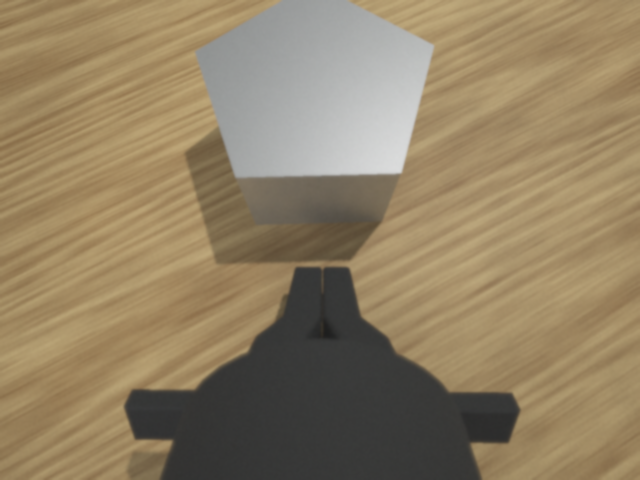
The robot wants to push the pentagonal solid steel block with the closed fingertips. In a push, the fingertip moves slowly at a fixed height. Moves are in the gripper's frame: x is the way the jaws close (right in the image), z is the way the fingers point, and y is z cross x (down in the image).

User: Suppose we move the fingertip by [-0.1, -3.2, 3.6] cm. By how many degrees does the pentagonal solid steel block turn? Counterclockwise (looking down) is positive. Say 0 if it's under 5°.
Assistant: 0

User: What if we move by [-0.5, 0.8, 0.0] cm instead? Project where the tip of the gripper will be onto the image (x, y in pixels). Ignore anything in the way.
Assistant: [309, 304]
